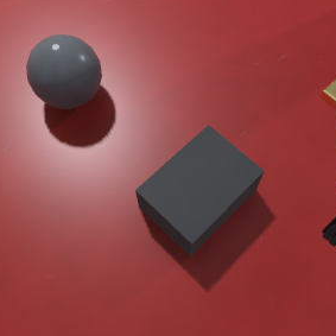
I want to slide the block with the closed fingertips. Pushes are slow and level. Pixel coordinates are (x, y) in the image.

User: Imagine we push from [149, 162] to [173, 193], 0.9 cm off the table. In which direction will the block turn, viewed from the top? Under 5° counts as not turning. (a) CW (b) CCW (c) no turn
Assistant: b
